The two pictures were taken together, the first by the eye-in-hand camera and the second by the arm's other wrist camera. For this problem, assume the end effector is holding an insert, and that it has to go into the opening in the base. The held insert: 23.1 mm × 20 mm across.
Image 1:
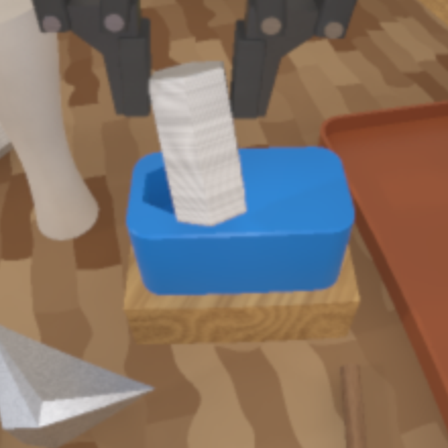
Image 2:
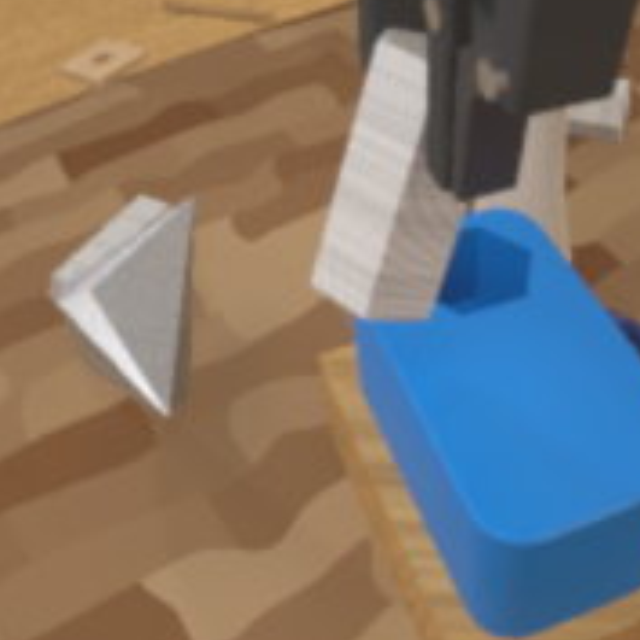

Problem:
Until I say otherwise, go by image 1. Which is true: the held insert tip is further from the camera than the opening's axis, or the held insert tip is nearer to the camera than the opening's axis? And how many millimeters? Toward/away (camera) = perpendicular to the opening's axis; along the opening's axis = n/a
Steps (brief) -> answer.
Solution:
Image 1: lower end at (212, 209), opening at (176, 186)
Image 2: lower end at (373, 290), opening at (470, 268)
Let g be the gap along the axis, d the offset away from image 1's camera, and s the offset to the right in image 1
s ≈ 10.6 mm
In image 1 it looks -8.1 mm out along the axis: 0.7 g + 0.71 d - 0.03 s = -8.1
In image 2 it looks -16.2 mm across the axis (right is positive): 0.87 d + 0.5 s = -16.2
Solving: g = 13.9 mm, d = -24.7 mm
Answer: 24.7 mm nearer

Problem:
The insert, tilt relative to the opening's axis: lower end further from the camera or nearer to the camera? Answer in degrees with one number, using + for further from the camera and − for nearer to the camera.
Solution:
-23

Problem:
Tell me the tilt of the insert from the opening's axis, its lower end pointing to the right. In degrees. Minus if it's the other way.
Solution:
5

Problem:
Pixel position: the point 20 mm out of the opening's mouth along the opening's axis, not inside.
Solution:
(170, 143)

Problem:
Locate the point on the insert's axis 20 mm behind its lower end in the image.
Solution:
(200, 146)

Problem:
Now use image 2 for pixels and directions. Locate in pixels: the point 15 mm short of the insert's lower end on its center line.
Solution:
(397, 210)

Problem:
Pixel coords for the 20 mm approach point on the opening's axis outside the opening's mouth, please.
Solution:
(471, 185)

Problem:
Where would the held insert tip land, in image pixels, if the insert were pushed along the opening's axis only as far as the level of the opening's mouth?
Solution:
(378, 346)

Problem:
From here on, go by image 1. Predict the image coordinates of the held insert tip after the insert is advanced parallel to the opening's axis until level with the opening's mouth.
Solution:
(214, 238)
